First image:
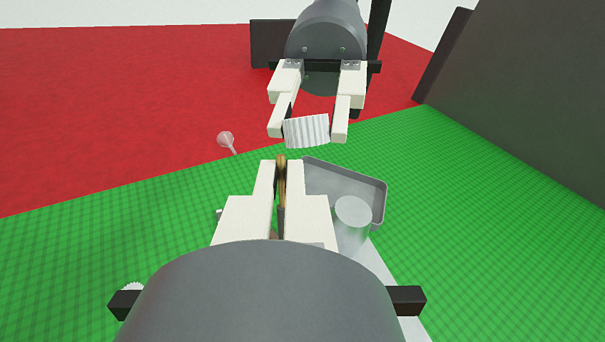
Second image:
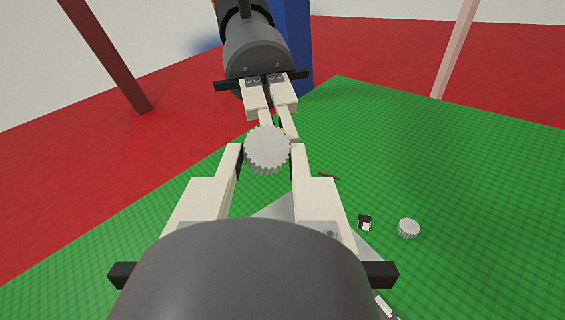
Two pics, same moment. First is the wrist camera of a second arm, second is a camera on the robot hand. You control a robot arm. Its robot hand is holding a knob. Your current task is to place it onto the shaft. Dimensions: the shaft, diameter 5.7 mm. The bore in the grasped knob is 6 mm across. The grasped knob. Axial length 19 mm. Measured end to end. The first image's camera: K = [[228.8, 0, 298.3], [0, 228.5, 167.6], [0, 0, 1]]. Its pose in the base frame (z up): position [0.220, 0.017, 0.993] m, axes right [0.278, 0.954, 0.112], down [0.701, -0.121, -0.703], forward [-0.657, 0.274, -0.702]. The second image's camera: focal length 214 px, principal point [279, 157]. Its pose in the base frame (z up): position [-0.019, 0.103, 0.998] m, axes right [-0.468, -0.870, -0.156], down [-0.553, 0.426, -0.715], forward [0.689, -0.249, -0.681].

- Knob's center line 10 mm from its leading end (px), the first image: [306, 130]
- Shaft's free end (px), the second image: [282, 131]
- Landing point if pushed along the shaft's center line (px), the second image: [264, 156]
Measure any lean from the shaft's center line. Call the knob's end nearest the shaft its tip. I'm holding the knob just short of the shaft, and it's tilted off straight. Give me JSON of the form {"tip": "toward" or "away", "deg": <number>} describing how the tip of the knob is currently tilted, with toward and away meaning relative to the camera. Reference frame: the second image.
{"tip": "away", "deg": 3}
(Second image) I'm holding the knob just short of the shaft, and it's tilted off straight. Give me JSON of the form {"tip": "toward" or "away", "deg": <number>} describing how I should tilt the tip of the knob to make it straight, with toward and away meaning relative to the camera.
{"tip": "toward", "deg": 3}
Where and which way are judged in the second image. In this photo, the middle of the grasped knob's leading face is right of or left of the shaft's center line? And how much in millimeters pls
12 mm left
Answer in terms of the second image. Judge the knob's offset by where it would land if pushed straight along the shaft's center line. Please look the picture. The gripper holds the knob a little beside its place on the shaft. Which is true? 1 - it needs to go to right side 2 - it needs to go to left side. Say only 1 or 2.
1
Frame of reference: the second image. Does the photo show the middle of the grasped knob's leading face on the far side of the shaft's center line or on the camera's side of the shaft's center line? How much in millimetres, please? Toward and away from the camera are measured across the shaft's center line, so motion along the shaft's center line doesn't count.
24 mm to the camera's side
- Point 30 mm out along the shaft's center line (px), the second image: [286, 109]
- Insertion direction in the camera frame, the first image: [0.03, 0.95, 0.32]
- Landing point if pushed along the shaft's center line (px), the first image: [308, 147]
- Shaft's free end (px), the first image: [280, 155]
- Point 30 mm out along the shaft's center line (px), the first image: [277, 107]
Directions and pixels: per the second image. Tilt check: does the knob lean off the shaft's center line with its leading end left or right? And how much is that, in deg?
8° left
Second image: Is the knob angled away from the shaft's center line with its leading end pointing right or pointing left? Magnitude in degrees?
8° left
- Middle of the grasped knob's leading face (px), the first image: [308, 143]
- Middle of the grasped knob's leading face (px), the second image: [264, 155]
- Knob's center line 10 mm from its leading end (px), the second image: [265, 150]
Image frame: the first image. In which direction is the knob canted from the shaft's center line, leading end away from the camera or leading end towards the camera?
Towards
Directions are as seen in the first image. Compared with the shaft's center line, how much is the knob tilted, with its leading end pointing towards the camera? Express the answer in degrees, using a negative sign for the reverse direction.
5
